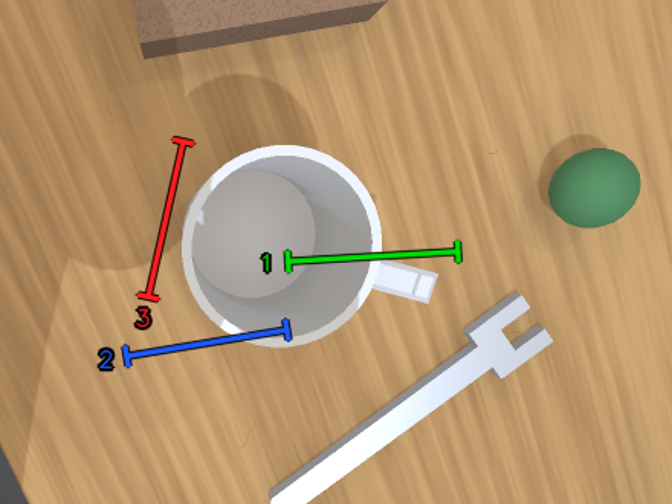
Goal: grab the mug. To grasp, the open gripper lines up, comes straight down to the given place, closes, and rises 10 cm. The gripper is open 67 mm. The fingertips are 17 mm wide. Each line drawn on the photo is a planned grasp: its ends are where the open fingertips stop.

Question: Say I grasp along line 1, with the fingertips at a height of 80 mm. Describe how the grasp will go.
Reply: It's held firmly, and lifts cleanly.
